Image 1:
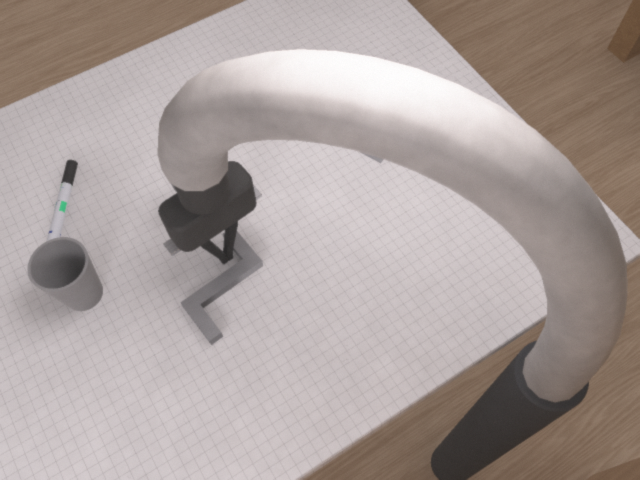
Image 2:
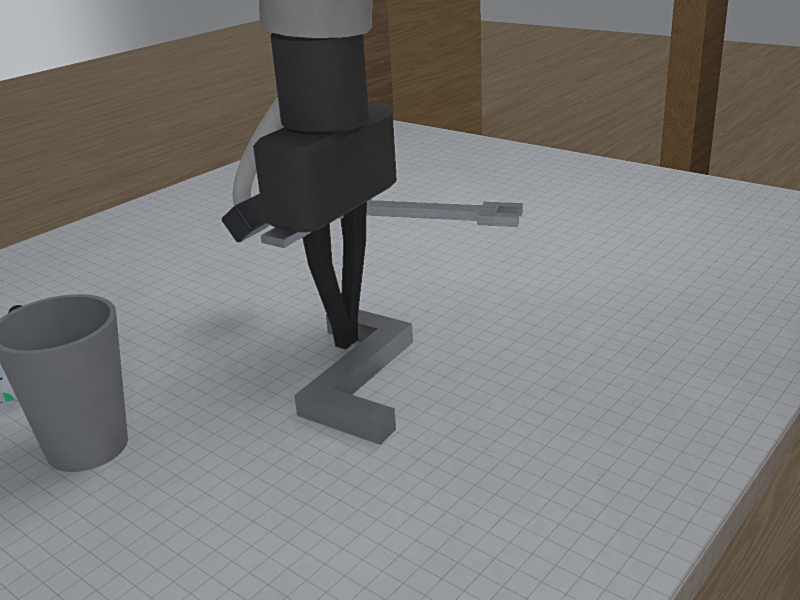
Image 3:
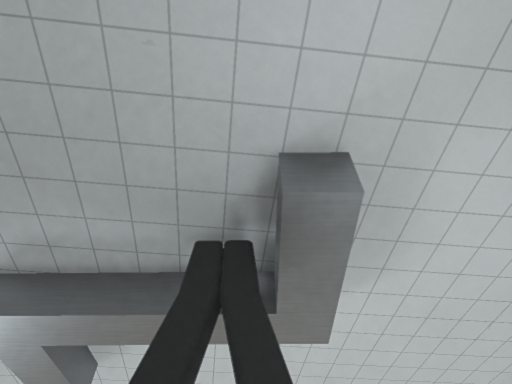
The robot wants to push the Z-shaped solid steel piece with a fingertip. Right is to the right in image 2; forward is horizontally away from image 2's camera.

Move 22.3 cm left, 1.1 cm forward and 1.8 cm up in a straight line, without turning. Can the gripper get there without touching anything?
Yes.
